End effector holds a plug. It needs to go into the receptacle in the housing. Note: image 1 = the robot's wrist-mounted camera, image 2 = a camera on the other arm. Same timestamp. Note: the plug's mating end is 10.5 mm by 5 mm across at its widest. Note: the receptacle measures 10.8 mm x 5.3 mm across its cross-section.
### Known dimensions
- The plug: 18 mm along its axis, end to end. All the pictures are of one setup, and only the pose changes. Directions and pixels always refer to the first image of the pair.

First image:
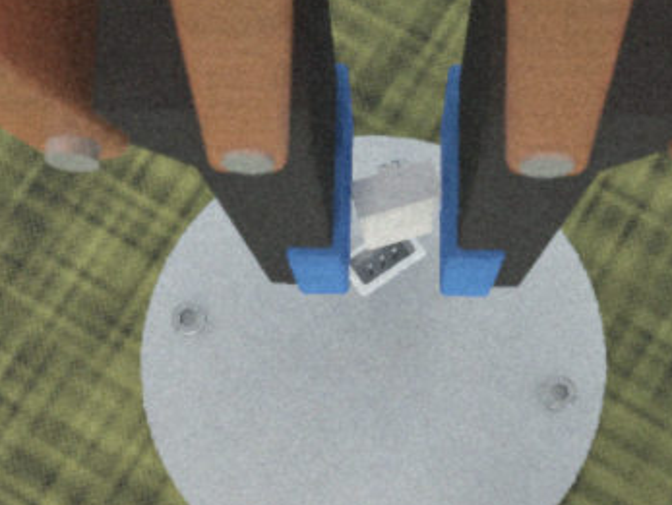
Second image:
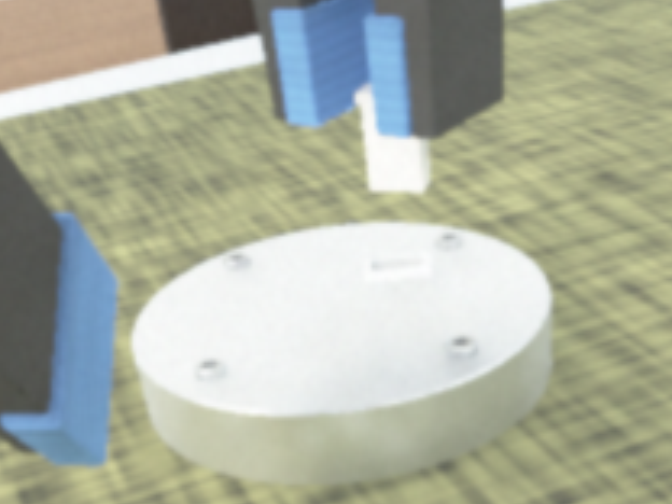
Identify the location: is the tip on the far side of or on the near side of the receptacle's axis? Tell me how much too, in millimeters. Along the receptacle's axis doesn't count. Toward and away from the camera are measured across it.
Far side, 0.3 mm
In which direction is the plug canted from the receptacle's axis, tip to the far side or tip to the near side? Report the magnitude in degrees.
0°
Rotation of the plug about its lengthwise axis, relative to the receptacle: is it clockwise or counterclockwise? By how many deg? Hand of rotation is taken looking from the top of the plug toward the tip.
Clockwise, 18°
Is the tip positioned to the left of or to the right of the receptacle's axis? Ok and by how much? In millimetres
Right, 2.2 mm
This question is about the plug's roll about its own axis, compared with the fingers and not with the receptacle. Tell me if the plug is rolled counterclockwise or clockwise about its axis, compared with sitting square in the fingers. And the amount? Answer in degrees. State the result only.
Counterclockwise, 18°
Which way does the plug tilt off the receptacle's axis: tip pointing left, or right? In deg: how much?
0°
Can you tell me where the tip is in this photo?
(395, 227)
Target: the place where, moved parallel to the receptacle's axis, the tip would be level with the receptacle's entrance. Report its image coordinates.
(394, 253)

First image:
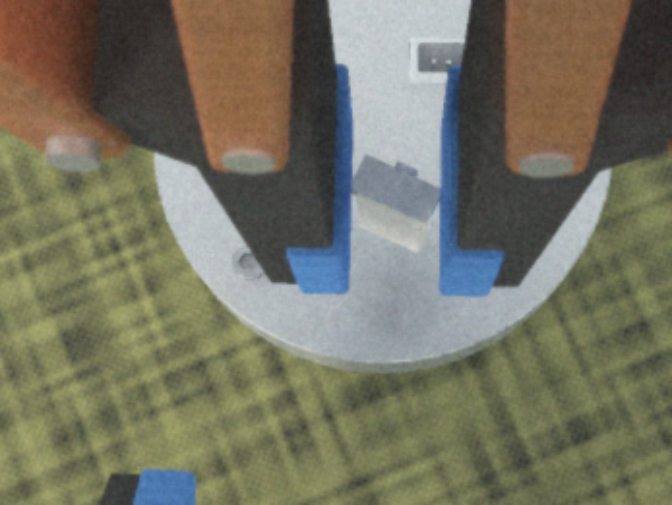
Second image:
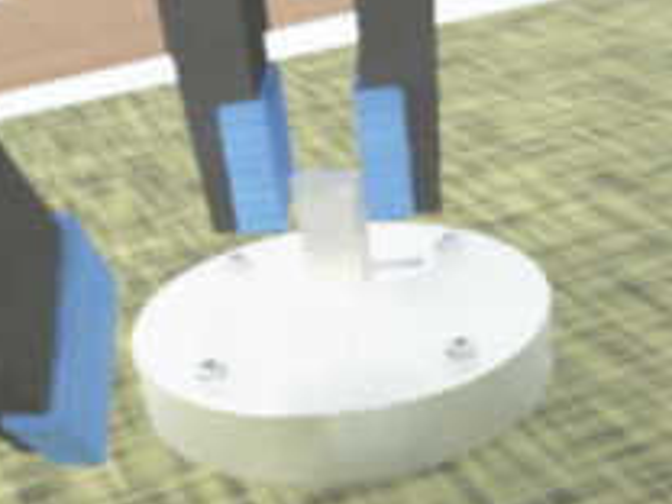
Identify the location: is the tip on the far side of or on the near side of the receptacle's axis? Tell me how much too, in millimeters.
Near side, 33.3 mm
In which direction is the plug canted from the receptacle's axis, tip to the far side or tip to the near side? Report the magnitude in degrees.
Near side, 2°
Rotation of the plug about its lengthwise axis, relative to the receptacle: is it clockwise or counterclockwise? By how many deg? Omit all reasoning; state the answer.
Clockwise, 25°
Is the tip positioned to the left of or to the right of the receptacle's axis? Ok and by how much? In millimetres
Left, 6.2 mm
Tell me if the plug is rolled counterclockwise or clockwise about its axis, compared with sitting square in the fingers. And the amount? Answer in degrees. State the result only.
Clockwise, 25°
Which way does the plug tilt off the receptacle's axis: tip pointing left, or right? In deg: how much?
0°
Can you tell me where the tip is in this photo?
(395, 225)
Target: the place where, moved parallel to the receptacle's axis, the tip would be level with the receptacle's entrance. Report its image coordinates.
(394, 244)

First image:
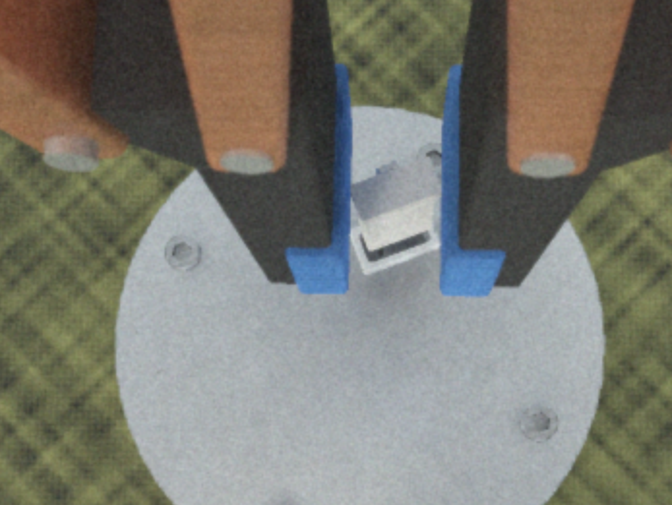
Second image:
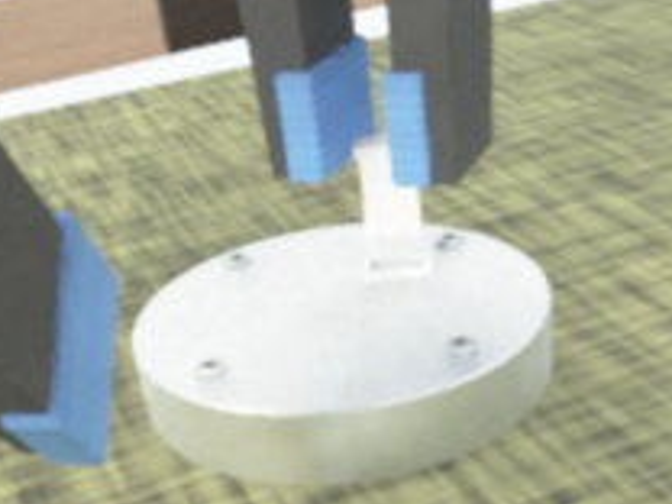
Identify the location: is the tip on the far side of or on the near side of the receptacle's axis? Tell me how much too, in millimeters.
Near side, 0.1 mm
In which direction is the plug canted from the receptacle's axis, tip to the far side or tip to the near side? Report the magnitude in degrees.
0°
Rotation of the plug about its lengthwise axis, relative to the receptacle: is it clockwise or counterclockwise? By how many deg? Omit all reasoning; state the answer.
0°
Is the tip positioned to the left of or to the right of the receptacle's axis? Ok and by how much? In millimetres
0.0 mm
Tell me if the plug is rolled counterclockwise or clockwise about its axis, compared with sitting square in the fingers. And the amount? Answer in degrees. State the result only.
Counterclockwise, 22°
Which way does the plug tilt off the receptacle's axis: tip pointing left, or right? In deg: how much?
0°
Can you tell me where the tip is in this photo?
(395, 226)
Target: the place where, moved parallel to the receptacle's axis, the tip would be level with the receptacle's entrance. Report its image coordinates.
(394, 237)
